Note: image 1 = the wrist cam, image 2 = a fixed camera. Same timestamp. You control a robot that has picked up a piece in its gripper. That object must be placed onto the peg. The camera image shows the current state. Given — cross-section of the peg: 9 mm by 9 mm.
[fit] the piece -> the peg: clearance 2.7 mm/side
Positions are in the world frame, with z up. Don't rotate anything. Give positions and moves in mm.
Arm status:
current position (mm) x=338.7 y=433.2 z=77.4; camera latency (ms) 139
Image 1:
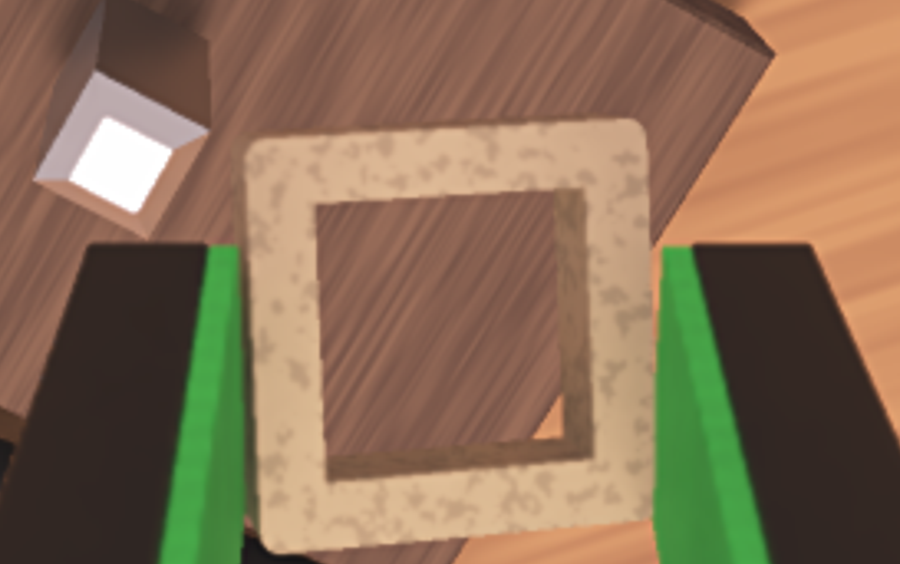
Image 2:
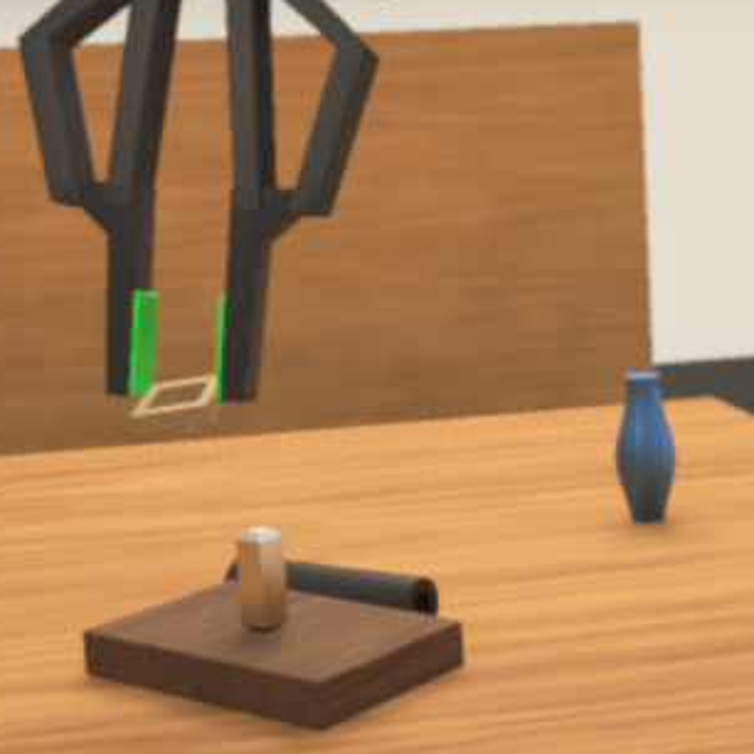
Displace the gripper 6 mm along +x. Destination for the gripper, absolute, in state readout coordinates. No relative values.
x=344.7 y=433.2 z=77.4
